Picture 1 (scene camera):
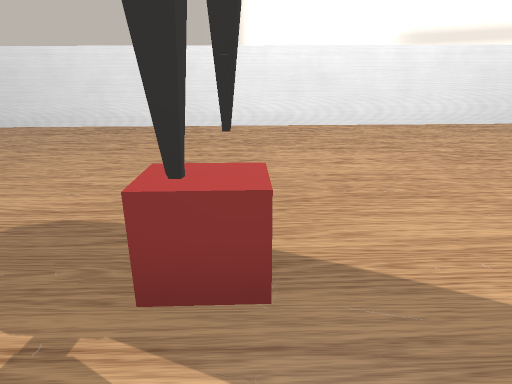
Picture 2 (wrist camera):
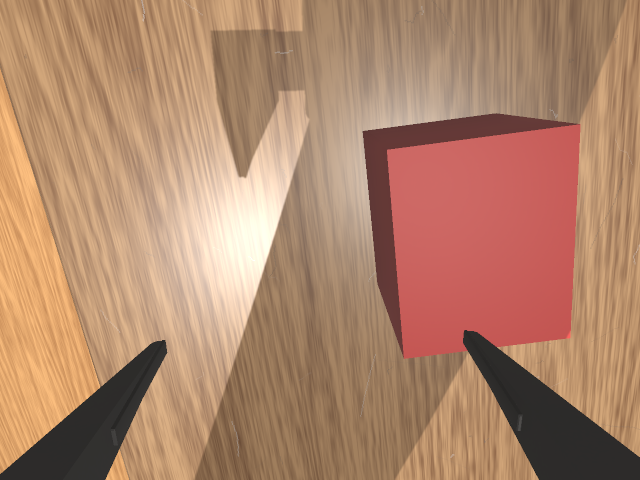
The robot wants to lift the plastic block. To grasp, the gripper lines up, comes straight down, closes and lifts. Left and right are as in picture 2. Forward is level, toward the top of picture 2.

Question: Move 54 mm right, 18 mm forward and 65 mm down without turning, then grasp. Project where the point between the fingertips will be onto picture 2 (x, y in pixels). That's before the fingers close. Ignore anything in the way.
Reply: (443, 221)

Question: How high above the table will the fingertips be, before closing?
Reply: 32 mm

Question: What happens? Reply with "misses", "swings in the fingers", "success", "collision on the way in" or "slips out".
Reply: success

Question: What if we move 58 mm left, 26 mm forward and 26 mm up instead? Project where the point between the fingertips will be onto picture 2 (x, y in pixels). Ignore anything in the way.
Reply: (51, 303)
